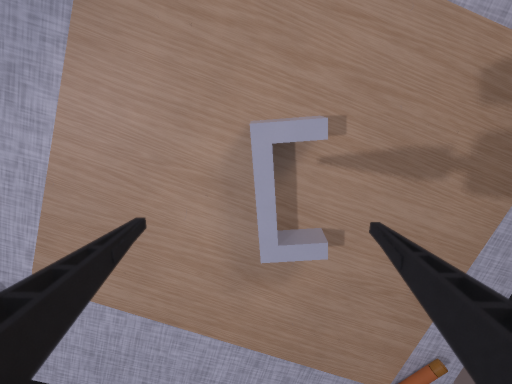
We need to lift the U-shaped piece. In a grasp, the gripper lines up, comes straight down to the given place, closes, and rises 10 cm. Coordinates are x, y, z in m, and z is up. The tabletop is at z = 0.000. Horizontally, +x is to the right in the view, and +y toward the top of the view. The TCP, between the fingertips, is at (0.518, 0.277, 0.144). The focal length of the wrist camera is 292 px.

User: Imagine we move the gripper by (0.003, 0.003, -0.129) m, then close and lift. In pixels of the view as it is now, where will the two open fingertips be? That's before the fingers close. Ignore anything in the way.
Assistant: (206, 157) and (317, 159)

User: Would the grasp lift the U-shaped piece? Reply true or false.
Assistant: true

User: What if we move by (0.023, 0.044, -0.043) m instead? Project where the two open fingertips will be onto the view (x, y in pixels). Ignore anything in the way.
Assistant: (212, 109) and (394, 112)

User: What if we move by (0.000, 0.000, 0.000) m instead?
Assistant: (145, 222) and (369, 227)
